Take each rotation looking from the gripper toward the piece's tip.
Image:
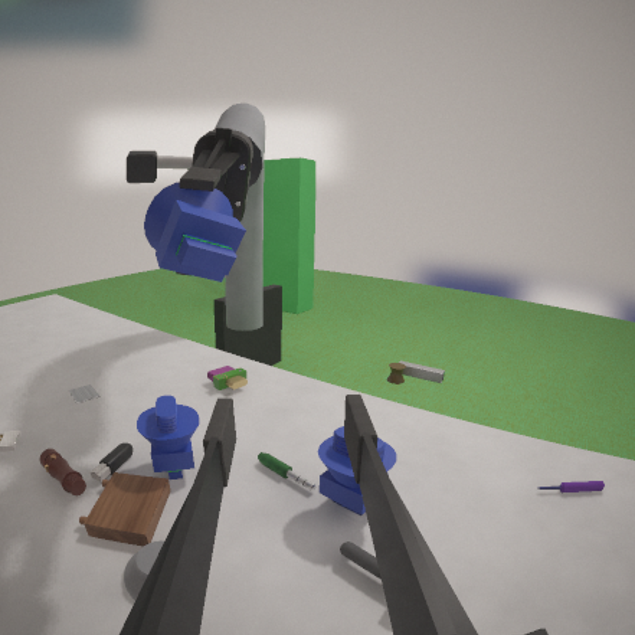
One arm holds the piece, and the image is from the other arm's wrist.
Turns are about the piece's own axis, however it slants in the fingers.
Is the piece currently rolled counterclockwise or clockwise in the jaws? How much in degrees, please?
19 degrees counterclockwise
